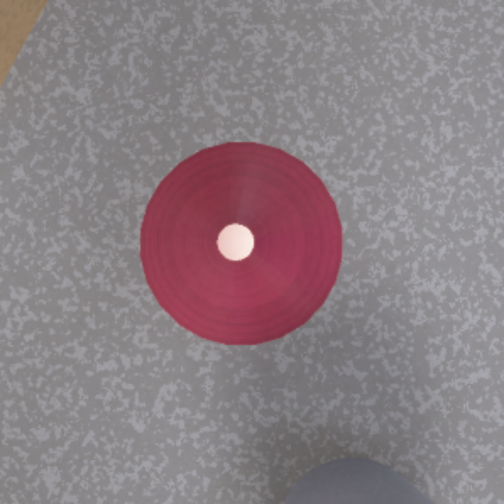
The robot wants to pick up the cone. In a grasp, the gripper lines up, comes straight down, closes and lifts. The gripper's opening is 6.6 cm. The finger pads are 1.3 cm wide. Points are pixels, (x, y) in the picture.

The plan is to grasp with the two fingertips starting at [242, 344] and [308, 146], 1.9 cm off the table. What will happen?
It slips out of the fingers as they lift.
